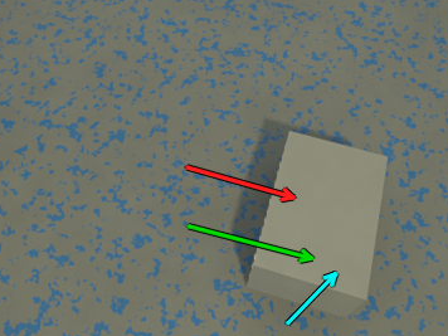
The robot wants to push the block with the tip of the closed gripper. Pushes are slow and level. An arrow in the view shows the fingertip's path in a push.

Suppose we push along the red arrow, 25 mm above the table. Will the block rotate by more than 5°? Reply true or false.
true
